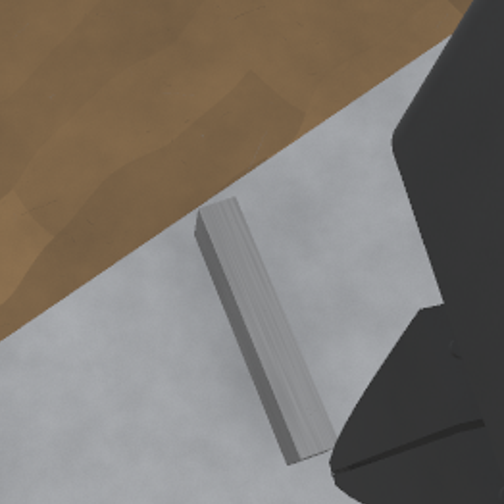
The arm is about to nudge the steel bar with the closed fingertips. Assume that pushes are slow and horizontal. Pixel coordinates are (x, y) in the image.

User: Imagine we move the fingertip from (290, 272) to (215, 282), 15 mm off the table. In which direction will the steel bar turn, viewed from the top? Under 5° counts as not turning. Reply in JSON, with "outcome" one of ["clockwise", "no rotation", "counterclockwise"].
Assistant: {"outcome": "counterclockwise"}
